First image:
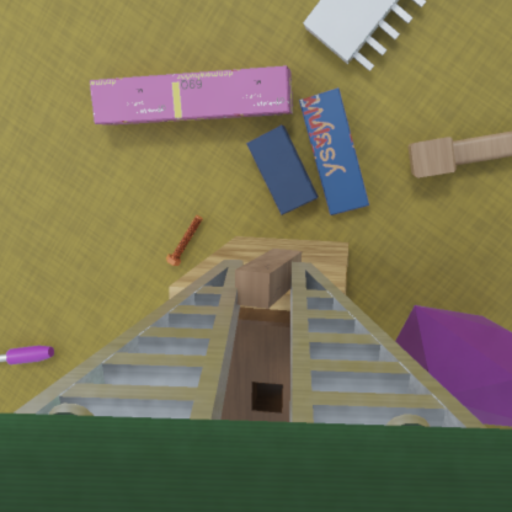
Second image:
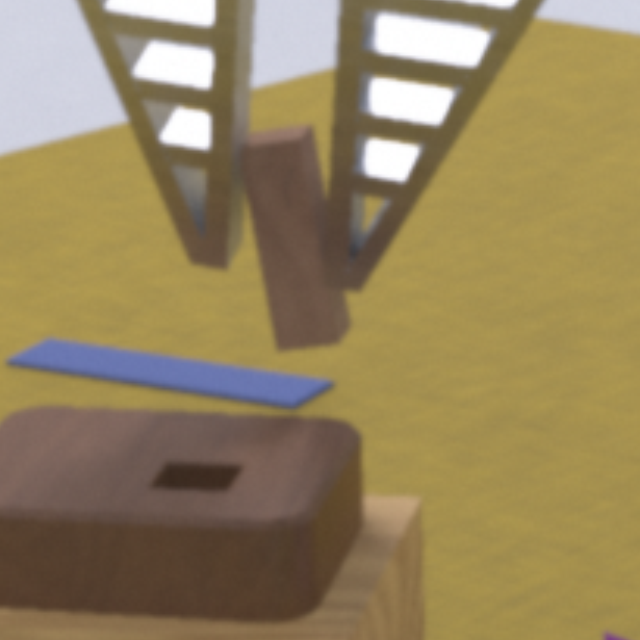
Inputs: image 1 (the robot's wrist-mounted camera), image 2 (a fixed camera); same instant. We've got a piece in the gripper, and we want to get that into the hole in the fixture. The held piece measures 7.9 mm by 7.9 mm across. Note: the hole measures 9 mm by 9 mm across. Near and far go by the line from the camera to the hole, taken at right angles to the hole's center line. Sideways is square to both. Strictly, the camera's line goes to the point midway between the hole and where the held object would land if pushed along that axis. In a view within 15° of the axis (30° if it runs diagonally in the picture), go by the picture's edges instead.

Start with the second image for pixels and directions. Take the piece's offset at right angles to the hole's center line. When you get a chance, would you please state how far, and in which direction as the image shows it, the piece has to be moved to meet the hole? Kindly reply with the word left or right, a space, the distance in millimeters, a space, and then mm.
left 14.4 mm
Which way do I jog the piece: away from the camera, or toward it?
toward
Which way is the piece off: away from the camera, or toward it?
away
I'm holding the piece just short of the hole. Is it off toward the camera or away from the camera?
It's off away from the camera.
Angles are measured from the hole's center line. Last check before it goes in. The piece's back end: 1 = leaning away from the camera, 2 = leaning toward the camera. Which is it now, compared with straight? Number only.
1
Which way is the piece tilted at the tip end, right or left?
Right
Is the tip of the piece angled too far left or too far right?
Too far right
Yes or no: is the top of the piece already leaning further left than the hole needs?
yes
